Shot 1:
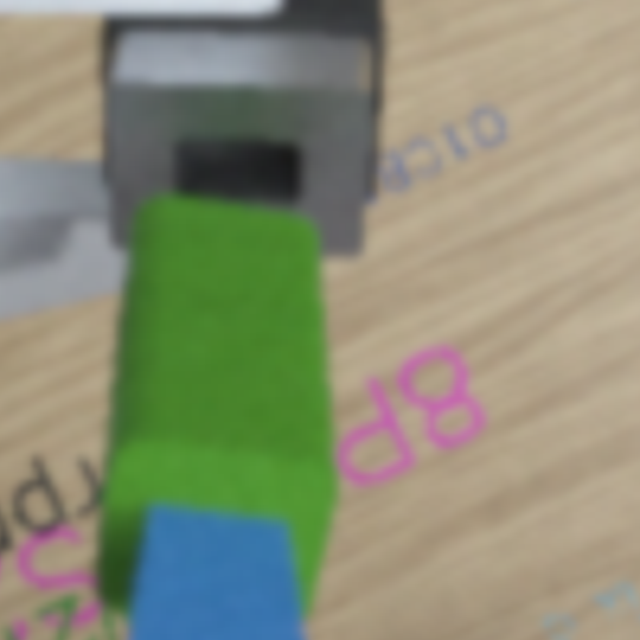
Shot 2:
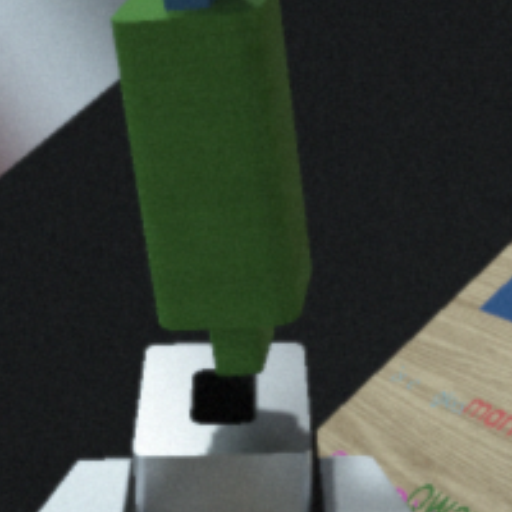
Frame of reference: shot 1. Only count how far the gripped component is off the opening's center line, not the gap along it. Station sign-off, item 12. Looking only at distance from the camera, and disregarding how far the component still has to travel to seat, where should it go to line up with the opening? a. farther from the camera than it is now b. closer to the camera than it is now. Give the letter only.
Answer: b

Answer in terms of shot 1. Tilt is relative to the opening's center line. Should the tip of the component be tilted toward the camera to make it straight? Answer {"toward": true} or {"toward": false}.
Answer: {"toward": true}

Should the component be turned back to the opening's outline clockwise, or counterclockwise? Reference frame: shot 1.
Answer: counterclockwise

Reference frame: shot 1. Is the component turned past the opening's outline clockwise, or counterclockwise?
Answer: clockwise

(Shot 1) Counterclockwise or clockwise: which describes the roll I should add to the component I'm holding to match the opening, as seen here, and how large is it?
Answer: Counterclockwise, 9°.

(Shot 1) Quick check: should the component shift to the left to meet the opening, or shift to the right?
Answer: It should shift to the right.

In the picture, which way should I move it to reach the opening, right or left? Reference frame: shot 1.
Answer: right

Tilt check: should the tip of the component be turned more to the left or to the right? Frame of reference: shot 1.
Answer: right

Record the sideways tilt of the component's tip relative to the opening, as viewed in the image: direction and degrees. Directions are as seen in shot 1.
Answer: Left, 2°

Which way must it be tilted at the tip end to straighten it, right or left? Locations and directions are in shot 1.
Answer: right
